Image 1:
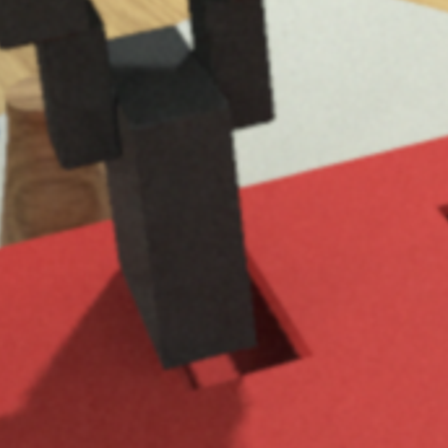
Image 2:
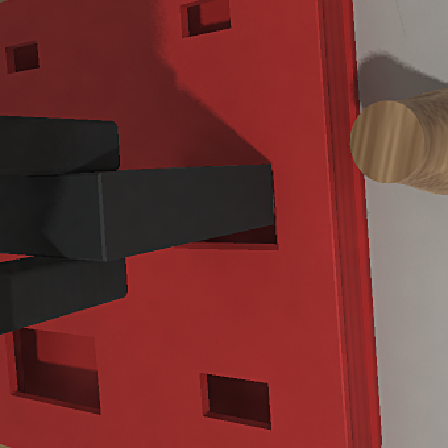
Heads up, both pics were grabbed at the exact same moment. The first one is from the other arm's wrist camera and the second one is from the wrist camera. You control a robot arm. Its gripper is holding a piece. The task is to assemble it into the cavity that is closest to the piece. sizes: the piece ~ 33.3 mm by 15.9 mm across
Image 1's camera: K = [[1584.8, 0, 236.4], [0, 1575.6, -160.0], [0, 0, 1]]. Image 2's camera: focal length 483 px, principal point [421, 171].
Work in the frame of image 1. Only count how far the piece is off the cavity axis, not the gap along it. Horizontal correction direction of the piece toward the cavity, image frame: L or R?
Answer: R

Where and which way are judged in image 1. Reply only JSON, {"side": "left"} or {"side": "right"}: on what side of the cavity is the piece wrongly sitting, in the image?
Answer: {"side": "left"}

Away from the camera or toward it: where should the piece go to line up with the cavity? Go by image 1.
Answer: Toward it
